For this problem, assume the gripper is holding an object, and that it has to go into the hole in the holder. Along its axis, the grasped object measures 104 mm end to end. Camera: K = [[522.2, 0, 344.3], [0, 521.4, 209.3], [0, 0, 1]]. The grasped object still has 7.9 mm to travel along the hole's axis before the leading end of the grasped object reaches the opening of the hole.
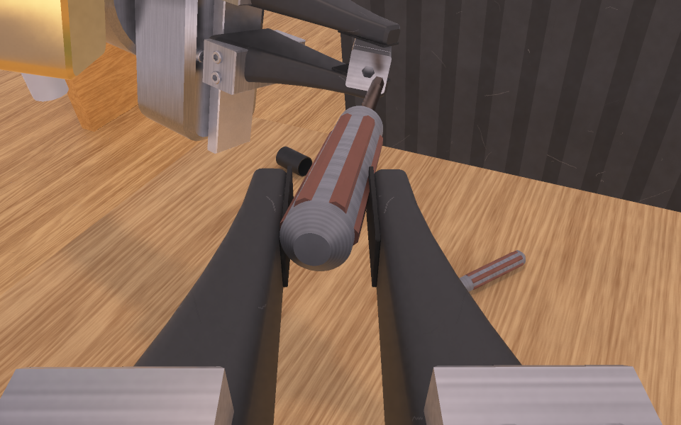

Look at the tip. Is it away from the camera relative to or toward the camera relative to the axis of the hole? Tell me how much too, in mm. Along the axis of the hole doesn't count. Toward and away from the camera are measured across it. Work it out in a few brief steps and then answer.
Tip at x=378, y=82, hole at x=368, y=71
Gap along the axis ≈ 7.9 mm
Pushed straight in, it lands at x=378, y=75
Its miss has a component of 2.1 px away from the camera
Scale that way ≈ 3.0 px/mm
Offset = 2.1 / 3.0 = 0.7 mm
Final answer: away, 0.7 mm
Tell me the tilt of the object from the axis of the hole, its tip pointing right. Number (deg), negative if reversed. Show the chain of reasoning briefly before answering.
Tip at x=378, y=82
50 mm back along its center line: x=358, y=131
If it were straight, that would be at x=374, y=144
The difference has a component of 16.6 px left
At about 4.25 px/mm, that's 16.6 / 4.25 = 3.9 mm
Its rear end leans asin(3.9 / 50) = 4° that way, so its tip points right
Final answer: +4
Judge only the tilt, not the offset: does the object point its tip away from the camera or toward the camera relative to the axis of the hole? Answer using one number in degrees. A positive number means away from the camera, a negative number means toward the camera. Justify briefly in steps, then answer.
If it were straight, the object would be seen about 17° from end-on
It's seen about 14° from end-on
Its rear end leans 17 - 14 = 3° toward the camera, so its tip points away from the camera
Final answer: +3
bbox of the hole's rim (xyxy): [361, 65, 374, 78]
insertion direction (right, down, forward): [0.08, -0.50, 0.86]
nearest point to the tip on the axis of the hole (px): x=367, y=78
